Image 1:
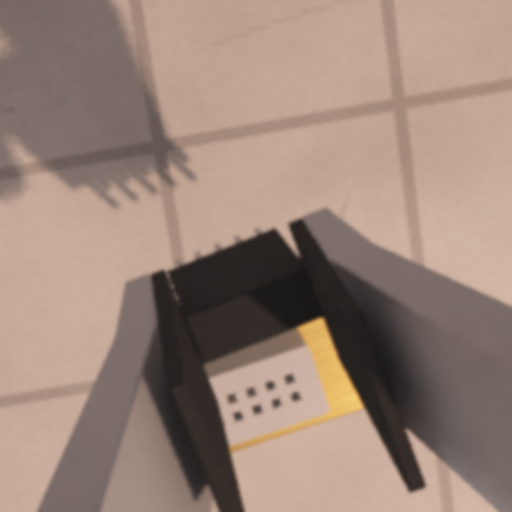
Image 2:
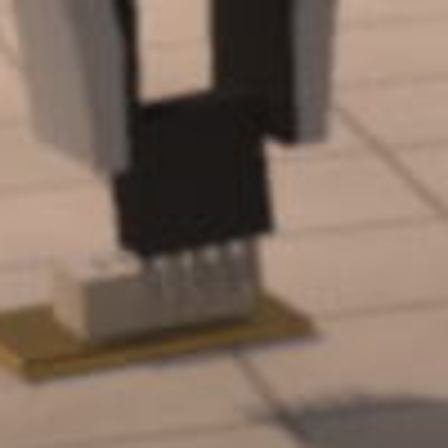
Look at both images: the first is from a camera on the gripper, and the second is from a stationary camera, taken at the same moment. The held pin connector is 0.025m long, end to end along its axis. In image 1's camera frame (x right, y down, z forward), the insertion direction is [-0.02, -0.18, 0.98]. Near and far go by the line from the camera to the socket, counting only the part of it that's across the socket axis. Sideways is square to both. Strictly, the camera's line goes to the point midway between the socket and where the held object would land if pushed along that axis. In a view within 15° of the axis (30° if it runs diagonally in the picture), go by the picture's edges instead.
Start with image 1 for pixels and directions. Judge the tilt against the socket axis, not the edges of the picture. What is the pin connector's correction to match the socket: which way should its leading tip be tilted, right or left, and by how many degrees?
Right, 2 degrees

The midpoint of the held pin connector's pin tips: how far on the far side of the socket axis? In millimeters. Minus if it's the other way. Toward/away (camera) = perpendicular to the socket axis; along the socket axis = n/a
-27.6

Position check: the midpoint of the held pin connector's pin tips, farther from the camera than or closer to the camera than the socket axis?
Closer
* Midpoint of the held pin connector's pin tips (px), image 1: (221, 255)
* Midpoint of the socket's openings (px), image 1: (254, 400)
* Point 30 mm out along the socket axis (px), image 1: (293, 505)
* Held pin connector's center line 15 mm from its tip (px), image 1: (239, 289)
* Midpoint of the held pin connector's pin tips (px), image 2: (202, 294)
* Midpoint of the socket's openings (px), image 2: (148, 255)
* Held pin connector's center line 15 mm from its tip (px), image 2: (190, 179)
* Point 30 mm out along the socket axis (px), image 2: (132, 34)
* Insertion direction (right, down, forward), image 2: [0.07, 0.99, 0.09]
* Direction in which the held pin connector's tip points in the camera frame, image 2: [0.11, 0.99, 0.10]
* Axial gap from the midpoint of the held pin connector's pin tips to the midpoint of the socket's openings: 1.8 mm
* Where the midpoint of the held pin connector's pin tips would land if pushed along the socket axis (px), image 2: (203, 308)
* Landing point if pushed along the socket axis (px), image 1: (219, 252)
